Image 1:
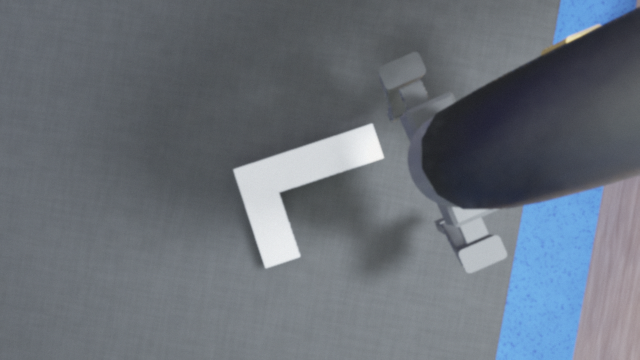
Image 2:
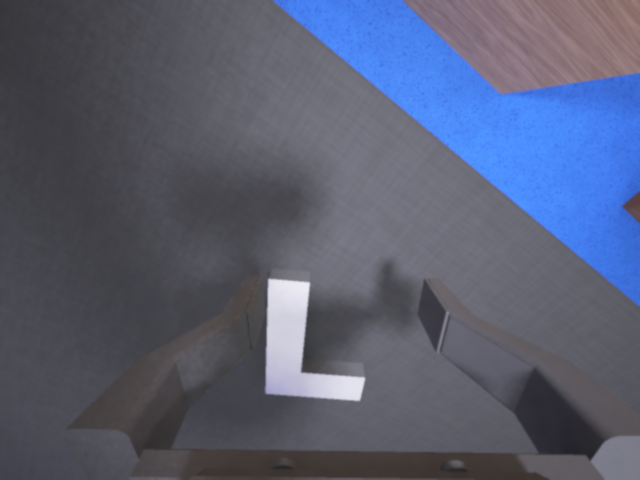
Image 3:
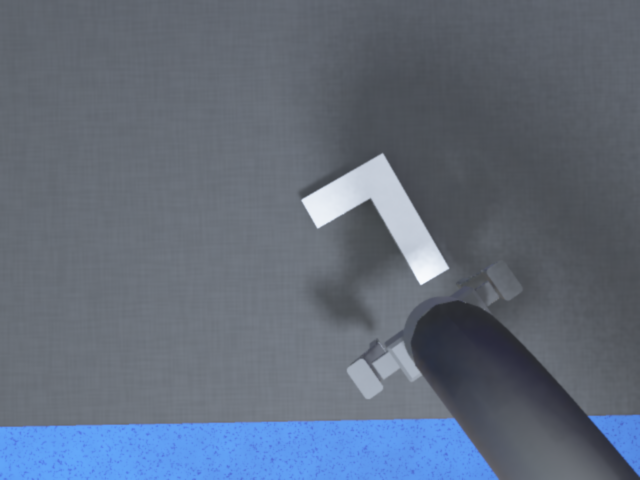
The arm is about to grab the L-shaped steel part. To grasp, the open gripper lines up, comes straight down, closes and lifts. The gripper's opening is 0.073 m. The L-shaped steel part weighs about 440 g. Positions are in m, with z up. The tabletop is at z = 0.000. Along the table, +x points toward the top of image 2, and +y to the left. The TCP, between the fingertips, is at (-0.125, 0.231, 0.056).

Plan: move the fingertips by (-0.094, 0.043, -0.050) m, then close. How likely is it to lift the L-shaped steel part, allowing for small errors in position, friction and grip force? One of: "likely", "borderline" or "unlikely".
borderline
